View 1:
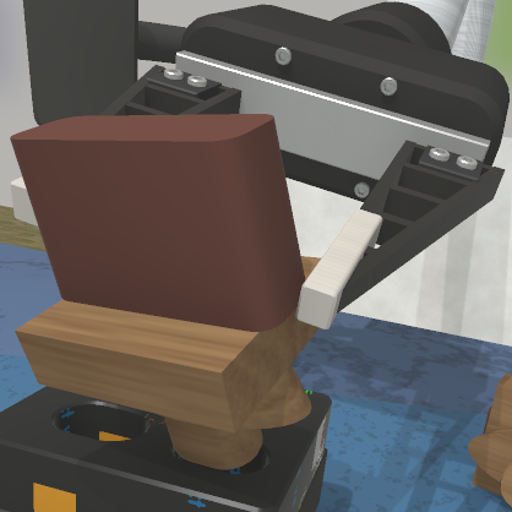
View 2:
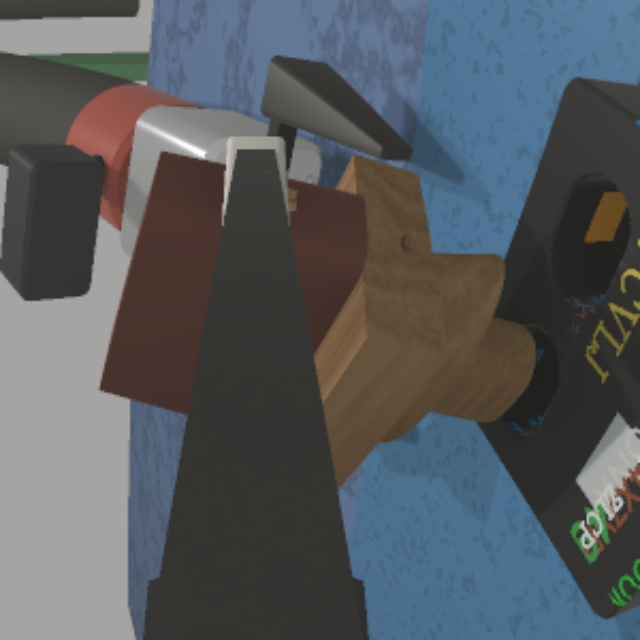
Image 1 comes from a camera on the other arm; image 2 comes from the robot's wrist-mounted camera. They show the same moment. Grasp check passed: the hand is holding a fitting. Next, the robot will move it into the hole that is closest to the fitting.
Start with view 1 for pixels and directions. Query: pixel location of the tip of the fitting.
(218, 444)

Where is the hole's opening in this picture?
(220, 449)

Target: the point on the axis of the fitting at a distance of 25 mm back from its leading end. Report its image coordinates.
(195, 354)

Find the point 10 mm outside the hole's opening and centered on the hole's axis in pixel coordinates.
(224, 411)

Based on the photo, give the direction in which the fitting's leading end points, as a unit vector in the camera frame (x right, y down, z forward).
[0.11, 0.84, 0.53]

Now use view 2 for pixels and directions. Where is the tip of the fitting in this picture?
(504, 375)

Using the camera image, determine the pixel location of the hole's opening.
(523, 381)

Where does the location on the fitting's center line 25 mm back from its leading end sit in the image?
(385, 346)

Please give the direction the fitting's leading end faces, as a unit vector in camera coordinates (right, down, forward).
[0.95, 0.24, 0.19]

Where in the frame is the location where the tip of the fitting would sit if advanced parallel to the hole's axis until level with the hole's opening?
(516, 373)

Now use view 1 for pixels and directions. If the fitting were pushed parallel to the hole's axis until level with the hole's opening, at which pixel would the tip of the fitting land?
(217, 454)

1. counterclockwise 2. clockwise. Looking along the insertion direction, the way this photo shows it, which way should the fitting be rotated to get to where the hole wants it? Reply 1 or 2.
1

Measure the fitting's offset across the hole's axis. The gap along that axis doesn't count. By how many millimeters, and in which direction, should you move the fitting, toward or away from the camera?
2.2 mm away from the camera

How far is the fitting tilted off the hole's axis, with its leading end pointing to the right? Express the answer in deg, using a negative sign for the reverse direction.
15

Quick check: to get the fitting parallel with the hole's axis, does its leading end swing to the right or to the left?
left

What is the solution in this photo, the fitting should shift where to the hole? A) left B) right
B

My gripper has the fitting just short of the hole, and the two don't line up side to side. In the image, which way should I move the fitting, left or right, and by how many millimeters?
Right, 0.7 mm

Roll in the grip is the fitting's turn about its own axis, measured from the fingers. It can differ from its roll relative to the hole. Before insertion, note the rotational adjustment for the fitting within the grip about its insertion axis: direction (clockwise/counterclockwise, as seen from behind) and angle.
Counterclockwise, 6°

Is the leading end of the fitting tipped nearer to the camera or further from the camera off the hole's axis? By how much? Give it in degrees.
12 degrees further

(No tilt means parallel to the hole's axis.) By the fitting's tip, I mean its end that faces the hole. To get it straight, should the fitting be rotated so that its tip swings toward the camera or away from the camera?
Toward the camera

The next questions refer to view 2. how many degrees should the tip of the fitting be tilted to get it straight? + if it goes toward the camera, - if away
-3°

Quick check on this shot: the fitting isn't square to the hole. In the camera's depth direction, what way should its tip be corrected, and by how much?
Away from the camera, 3°
